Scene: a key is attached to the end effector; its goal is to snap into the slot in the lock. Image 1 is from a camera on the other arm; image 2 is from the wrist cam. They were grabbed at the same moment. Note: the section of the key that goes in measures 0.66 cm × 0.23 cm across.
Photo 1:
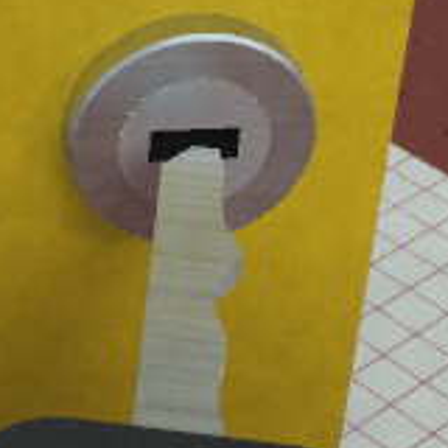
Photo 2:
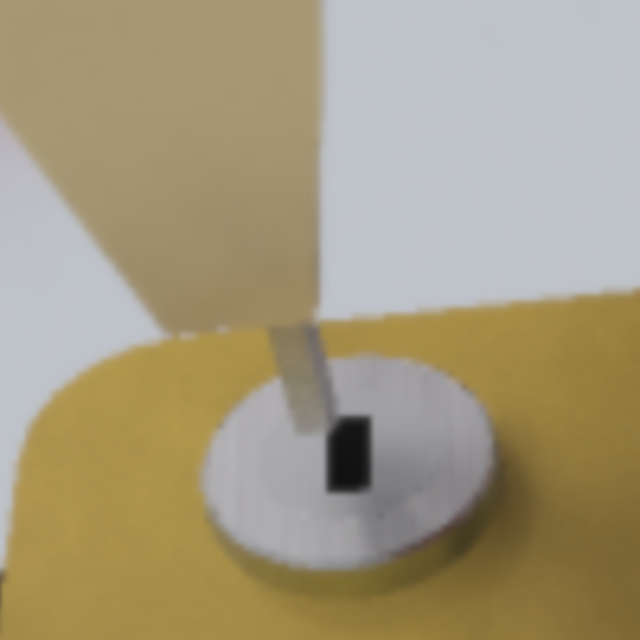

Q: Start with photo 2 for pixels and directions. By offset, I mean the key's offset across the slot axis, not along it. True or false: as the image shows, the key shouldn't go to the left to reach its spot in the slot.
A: True

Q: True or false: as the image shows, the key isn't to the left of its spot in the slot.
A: False

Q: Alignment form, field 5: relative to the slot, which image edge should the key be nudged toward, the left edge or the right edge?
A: Right edge

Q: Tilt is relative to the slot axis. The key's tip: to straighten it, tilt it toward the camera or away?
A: Toward, by 14°.

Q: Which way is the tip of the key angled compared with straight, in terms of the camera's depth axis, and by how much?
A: Away from the camera, 14°
